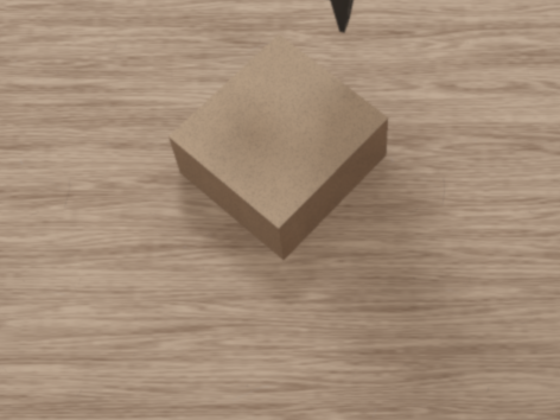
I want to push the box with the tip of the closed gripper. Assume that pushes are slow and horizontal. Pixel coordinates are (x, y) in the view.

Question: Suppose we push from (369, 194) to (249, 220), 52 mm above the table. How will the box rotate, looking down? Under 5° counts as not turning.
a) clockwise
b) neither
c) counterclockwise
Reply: a

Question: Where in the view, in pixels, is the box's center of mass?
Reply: (281, 146)

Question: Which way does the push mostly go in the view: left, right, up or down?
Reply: left
